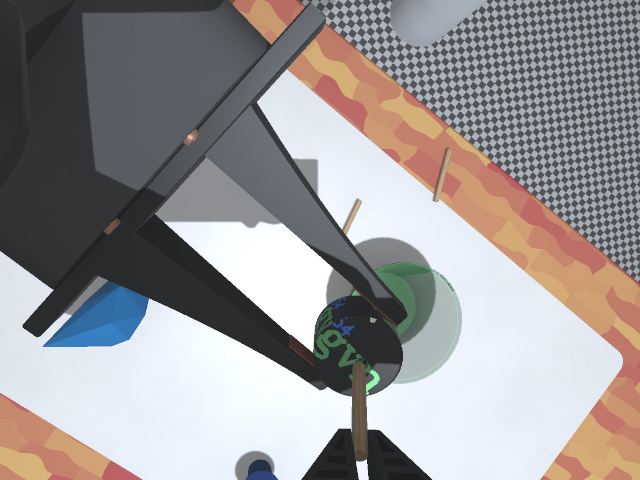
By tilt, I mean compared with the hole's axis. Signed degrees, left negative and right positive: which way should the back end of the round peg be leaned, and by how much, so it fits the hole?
+3°

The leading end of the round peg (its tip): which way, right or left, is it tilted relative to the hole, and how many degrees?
Right, 3°

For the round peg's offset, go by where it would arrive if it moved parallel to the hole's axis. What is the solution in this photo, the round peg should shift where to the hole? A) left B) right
B

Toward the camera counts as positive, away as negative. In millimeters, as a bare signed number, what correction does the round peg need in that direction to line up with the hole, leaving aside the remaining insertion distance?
-1

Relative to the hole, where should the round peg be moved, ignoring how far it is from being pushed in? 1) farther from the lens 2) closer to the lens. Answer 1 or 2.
1
